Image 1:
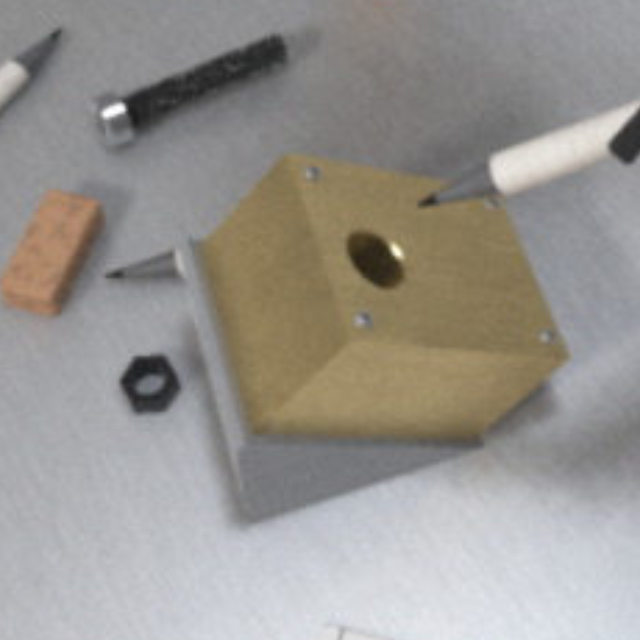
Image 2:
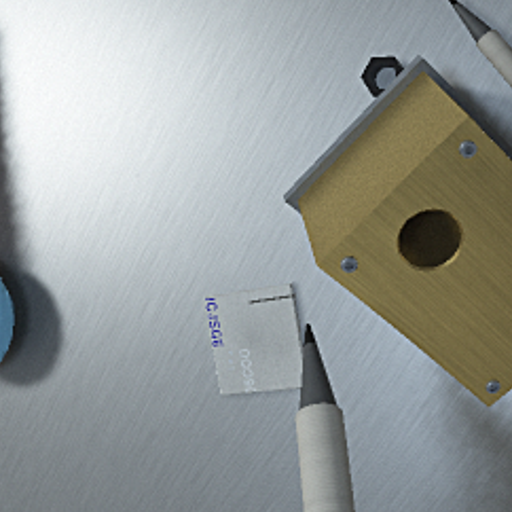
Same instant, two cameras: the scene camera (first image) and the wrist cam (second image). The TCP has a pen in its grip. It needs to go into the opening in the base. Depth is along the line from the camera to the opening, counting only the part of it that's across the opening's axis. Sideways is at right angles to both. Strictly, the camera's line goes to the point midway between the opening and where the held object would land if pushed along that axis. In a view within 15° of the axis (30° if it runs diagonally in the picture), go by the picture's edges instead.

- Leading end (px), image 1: [418, 205]
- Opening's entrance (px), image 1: [376, 258]
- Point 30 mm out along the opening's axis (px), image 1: [457, 179]
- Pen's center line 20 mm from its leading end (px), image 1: [506, 173]
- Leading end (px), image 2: [307, 325]
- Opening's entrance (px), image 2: [430, 240]
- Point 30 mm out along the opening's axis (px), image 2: [467, 307]
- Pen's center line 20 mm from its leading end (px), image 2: [319, 419]
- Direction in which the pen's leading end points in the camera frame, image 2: [0.00, -0.88, 0.47]
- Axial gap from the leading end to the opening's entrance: 42 mm
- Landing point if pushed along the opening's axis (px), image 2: [284, 225]
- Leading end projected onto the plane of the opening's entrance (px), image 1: [296, 325]
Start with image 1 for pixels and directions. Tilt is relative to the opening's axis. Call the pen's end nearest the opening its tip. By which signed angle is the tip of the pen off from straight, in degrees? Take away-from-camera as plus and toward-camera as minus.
-2°
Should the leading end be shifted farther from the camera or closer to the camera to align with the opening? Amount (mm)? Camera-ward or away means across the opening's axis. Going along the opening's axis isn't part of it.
36 mm farther
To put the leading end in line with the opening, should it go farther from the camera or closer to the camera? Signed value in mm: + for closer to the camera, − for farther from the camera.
-36
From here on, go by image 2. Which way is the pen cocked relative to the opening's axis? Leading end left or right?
Right
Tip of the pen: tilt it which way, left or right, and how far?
8° to the left
